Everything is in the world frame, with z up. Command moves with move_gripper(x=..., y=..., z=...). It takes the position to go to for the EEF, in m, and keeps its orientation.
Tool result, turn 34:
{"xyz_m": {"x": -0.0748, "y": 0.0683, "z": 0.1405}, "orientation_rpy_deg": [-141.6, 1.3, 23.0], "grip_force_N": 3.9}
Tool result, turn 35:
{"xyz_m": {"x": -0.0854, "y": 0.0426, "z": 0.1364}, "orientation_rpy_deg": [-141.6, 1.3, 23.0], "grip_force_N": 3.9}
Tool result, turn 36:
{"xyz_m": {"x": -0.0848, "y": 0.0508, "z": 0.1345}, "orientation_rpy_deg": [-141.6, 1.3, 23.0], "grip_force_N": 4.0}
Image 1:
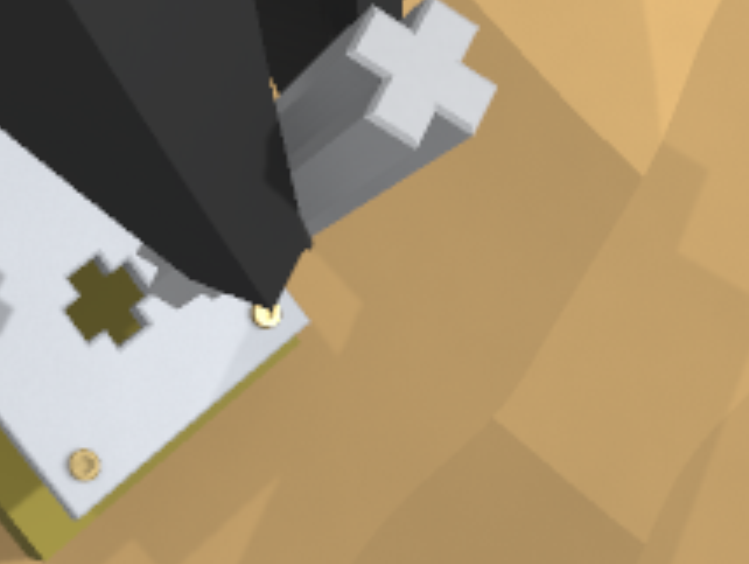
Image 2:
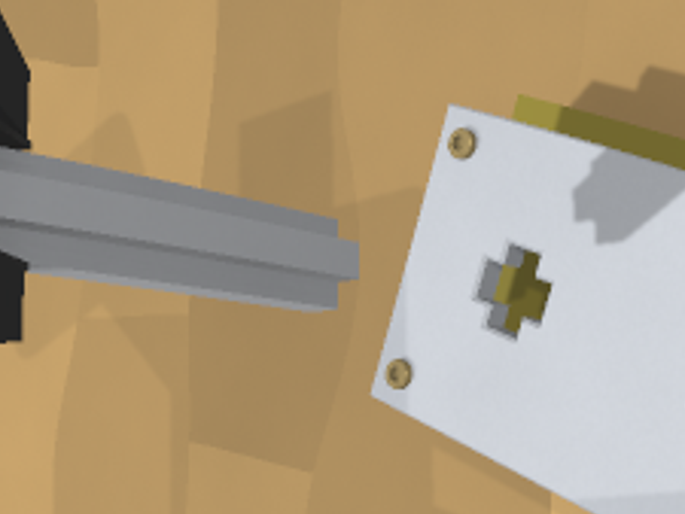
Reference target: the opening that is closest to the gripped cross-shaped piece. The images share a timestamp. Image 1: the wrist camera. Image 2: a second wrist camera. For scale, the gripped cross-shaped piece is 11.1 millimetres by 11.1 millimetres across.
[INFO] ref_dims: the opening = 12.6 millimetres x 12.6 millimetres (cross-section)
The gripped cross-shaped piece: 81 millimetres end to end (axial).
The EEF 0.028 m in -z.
move_gripper(x=-0.0848, y=0.0508, z=0.1065)
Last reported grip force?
4.0 N
